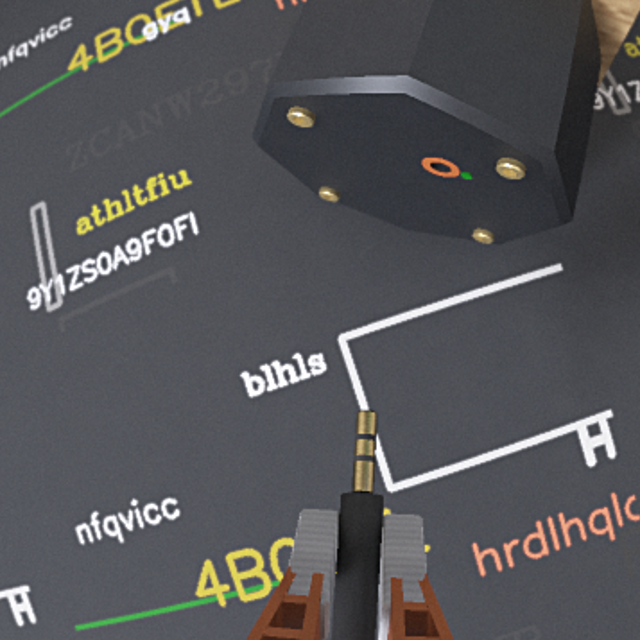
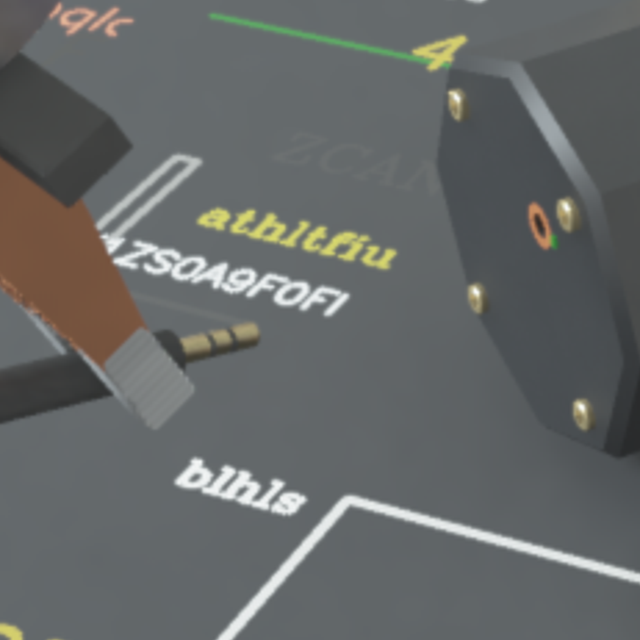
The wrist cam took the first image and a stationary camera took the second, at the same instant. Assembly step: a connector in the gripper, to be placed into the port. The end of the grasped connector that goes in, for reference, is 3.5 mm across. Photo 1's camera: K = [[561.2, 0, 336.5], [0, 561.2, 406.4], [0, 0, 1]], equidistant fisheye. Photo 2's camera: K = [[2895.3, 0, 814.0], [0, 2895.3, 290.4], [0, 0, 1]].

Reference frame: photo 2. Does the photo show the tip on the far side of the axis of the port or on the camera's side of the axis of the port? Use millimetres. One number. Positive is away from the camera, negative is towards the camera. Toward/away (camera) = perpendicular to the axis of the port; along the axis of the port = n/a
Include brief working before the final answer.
Photo 2: tip at [254, 334], port at [540, 225]
Photo 1: tip at [367, 411], port at [440, 167]
Let g be the gap along the axis, d the offset away from photo 2's camera, and s the offset downward in photo 2
s ≈ 1.6 mm
In photo 2 it looks 41.8 mm out along the axis: 0.94 g + 0.34 d = 41.8
In photo 1 it looks 0.1 mm across the axis (right is positive): -0.77 d + 0.64 s = 0.1
Solving: g = 44.0 mm, d = 1.2 mm
Answer: 1.2

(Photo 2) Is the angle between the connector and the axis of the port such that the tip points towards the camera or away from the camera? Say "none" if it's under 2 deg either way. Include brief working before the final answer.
If it were straight, the connector would be seen about 76° from end-on
It's seen about 54° from end-on
Its tail end leans 76 - 54 = 22° towards the camera, so its tip points away from the camera
Answer: away
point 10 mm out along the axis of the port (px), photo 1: [425, 217]
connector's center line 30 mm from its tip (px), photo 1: [356, 595]
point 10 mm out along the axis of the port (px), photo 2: [477, 246]
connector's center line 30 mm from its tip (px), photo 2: [68, 379]
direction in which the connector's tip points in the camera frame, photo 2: [0.66, -0.19, 0.72]
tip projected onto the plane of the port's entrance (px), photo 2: [541, 237]
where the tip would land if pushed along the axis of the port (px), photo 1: [440, 172]
